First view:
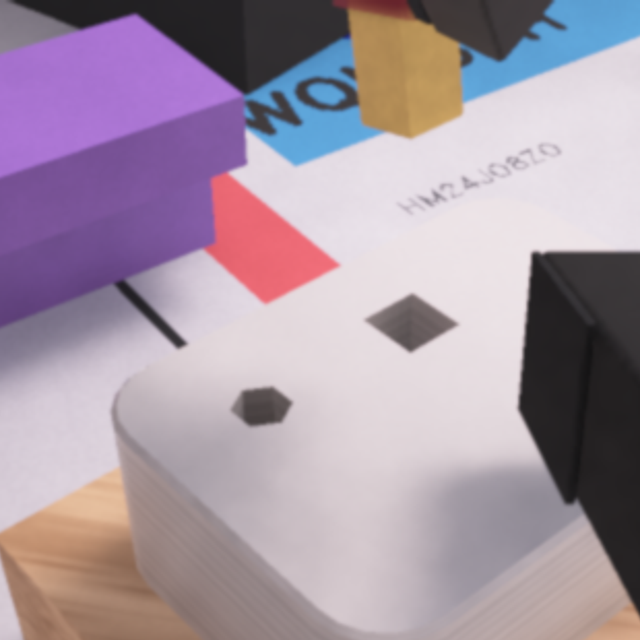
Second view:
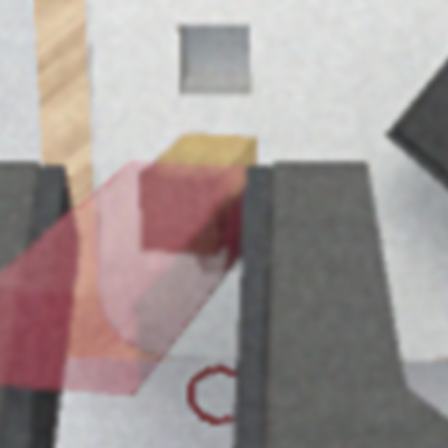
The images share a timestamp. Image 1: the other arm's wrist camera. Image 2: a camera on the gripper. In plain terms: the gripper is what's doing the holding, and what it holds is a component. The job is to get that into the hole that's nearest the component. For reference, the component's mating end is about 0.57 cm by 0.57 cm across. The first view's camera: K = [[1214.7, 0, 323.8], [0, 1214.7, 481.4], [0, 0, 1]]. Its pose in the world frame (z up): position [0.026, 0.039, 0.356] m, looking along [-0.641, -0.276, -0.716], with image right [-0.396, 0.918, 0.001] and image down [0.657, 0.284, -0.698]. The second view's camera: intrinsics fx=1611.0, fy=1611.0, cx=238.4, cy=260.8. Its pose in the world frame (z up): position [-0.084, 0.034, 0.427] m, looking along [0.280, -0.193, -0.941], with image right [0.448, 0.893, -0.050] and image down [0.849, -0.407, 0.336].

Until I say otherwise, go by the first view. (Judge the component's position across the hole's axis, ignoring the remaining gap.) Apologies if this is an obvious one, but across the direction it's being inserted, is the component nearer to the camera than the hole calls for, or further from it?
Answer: nearer
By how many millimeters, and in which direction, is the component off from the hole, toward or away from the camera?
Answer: 3.8 mm toward the camera
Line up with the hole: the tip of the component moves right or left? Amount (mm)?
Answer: right, 1.0 mm
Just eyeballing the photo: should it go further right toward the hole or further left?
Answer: It should go further right.
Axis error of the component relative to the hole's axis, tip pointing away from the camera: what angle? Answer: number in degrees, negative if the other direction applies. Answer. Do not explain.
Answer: -8
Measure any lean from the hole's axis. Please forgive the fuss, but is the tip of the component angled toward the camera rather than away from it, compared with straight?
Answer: Yes
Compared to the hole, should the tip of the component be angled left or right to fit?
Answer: Left.
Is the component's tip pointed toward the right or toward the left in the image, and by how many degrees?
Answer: Toward the right, 8°
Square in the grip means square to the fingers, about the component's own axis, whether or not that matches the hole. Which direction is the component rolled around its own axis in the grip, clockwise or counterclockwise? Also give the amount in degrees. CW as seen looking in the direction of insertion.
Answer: 0°
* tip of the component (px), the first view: [412, 121]
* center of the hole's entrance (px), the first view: [411, 322]
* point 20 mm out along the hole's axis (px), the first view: [424, 128]
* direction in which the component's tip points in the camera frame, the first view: [0.13, 0.80, 0.59]
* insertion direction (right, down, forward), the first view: [0.00, 0.70, 0.72]
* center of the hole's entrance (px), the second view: [214, 60]
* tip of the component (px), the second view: [222, 168]
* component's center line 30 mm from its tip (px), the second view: [91, 305]
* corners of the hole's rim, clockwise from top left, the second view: [178, 24], [250, 24], [251, 95], [179, 95]
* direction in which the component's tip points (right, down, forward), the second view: [0.25, -0.33, 0.91]
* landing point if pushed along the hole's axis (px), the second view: [237, 97]
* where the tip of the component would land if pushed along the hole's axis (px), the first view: [399, 347]
